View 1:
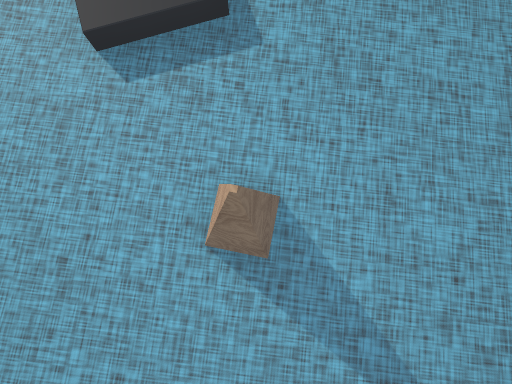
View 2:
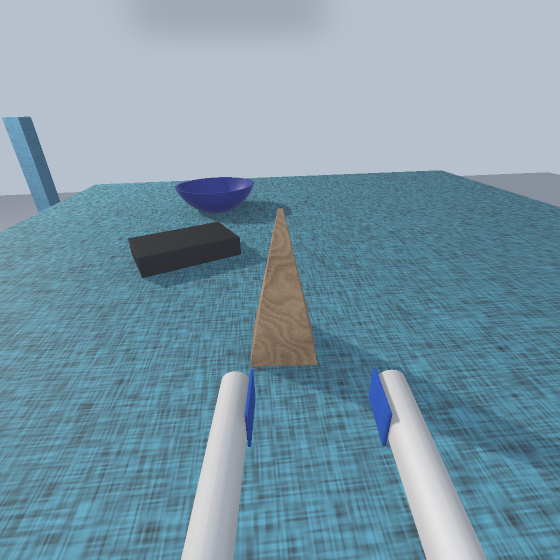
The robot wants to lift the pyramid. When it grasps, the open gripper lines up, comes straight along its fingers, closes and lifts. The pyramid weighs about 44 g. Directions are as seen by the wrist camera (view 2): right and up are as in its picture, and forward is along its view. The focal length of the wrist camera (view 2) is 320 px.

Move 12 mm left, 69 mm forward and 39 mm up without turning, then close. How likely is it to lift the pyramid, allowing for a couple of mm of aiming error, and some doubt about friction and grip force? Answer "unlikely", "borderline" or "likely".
unlikely
